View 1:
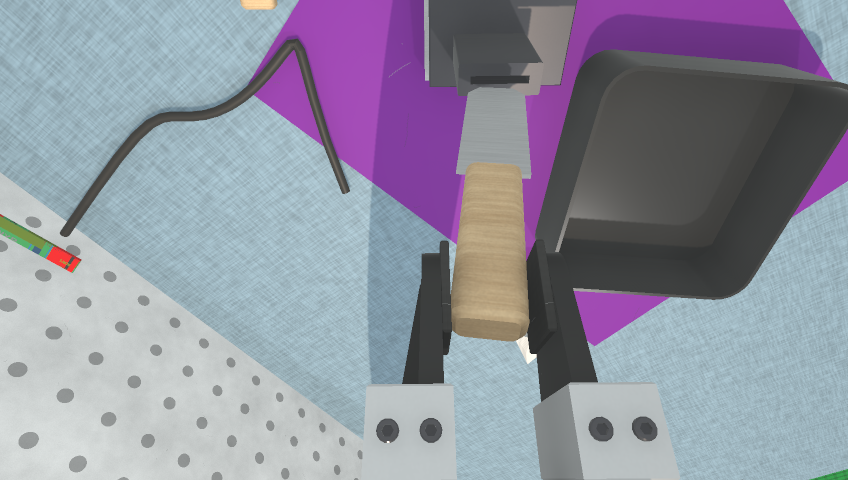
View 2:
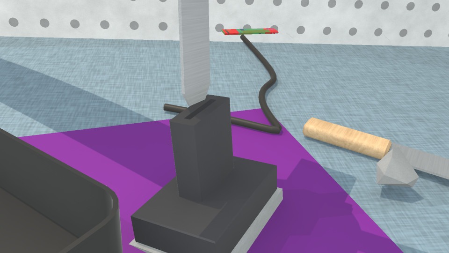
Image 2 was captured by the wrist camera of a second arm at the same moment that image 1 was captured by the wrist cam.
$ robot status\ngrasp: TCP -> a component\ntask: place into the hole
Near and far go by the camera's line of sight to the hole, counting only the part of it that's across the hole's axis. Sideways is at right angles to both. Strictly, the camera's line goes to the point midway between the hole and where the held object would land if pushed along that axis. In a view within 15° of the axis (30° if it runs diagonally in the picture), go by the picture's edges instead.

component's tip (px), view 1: (496, 88)
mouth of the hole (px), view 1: (499, 79)
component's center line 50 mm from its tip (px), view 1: (494, 139)
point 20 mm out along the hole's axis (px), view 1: (505, 96)
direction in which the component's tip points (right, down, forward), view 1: [0.14, -0.67, 0.73]
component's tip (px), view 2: (197, 102)
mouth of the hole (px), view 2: (200, 108)
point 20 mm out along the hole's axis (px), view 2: (197, 74)
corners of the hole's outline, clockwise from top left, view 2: (183, 118), (210, 99), (216, 99), (190, 119)
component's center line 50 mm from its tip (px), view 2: (194, 9)
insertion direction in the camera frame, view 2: [0.06, 0.90, 0.43]
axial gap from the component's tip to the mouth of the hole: 2.6 mm
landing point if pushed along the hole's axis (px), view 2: (197, 106)
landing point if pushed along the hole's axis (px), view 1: (495, 86)

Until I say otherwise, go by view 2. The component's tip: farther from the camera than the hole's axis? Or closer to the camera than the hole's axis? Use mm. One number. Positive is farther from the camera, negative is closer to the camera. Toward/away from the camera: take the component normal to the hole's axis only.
+3.3

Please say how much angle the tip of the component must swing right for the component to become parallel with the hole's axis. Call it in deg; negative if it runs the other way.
+4

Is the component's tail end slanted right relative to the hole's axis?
yes

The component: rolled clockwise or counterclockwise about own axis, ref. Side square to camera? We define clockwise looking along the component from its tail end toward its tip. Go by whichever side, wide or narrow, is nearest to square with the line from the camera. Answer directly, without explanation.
clockwise

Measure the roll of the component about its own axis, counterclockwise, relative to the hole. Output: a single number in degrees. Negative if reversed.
0

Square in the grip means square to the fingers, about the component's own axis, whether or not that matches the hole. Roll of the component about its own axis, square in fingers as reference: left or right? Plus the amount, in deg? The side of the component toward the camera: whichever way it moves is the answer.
0°

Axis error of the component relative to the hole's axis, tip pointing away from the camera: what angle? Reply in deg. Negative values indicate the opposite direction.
-7

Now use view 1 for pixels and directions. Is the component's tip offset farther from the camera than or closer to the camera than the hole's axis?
farther

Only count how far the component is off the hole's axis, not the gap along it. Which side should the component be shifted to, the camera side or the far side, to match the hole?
The camera side, 2.4 mm.
